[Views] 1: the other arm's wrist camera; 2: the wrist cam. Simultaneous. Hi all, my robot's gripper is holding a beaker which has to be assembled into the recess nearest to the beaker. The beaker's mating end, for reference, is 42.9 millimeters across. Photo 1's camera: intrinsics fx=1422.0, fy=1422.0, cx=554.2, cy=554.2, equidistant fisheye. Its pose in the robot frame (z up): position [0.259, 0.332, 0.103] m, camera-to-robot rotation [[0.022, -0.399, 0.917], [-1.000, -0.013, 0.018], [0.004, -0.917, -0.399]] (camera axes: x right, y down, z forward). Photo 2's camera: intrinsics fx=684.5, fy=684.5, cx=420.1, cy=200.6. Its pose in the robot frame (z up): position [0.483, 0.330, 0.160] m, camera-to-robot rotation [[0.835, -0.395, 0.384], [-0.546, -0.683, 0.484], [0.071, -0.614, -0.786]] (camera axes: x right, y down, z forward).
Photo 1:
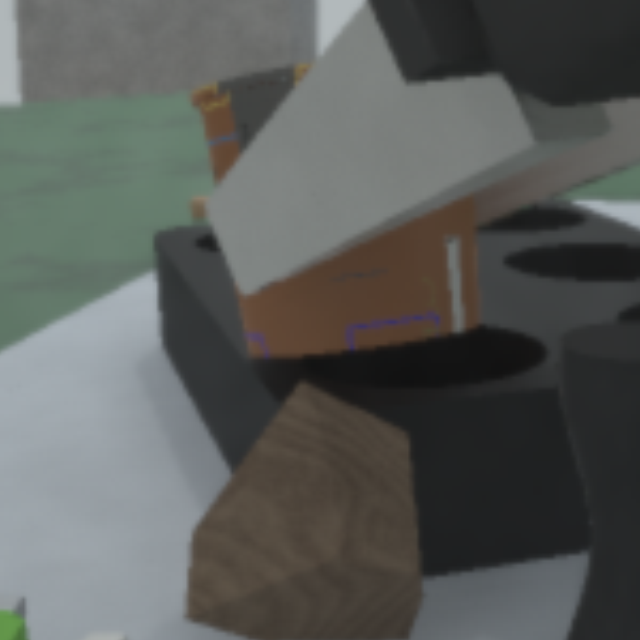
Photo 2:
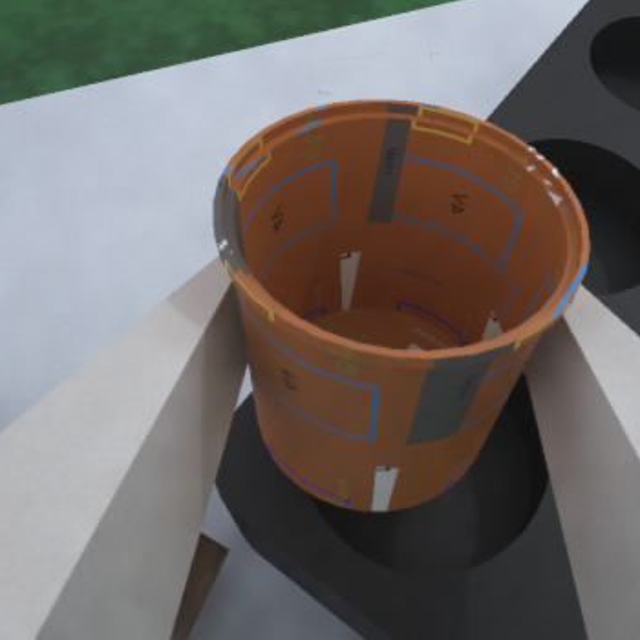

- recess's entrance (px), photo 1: (423, 352)
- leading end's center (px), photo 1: (365, 337)
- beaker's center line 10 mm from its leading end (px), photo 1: (358, 284)
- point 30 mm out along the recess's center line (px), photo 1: (420, 195)
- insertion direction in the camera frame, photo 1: [0.00, 0.92, 0.40]
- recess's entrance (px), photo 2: (427, 435)
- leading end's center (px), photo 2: (374, 396)
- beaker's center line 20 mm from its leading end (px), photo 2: (385, 330)
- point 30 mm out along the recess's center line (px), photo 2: (442, 367)
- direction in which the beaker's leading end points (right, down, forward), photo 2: [-0.14, 0.75, 0.65]
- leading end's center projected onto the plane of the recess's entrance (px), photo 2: (374, 405)
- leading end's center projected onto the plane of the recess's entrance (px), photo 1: (366, 360)
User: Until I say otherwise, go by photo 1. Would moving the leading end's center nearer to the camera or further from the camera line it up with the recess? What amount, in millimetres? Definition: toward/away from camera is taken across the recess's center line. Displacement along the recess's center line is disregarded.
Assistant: 4.1 mm further
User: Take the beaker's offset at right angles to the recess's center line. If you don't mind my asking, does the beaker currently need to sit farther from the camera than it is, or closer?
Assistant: farther
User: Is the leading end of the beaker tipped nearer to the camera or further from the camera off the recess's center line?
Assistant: nearer
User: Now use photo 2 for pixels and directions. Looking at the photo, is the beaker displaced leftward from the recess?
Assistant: Yes
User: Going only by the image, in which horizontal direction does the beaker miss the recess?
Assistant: Leftward
